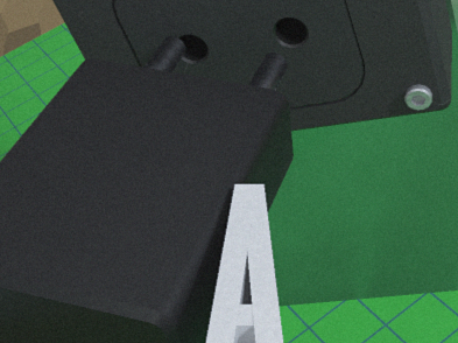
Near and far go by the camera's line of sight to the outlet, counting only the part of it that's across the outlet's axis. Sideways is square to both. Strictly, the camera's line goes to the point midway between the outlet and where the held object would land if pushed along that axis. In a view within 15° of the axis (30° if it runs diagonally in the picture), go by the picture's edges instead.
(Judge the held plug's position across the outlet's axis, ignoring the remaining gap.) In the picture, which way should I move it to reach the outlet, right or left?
right
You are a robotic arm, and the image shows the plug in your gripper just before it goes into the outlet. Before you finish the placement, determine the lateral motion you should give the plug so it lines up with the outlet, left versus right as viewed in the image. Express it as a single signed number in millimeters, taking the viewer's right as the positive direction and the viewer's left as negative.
+1.7 mm
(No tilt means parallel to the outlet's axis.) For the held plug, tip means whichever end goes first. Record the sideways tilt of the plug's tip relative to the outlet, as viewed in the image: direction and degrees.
Right, 8°
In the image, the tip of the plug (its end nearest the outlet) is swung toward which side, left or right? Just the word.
right
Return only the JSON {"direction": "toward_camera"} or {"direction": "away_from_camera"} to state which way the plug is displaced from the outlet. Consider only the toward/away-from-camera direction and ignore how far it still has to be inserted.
{"direction": "away_from_camera"}
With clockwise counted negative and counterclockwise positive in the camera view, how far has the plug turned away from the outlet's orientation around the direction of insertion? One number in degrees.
-14°
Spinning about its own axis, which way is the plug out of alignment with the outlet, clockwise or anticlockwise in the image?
It's out clockwise.
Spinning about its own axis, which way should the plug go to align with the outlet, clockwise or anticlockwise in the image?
It should go anticlockwise.
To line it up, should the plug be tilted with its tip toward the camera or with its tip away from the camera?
Tilt it 6° with its tip away from the camera.
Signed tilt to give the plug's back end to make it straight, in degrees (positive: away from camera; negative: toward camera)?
-6°
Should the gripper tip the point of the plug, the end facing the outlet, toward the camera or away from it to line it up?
Away from it
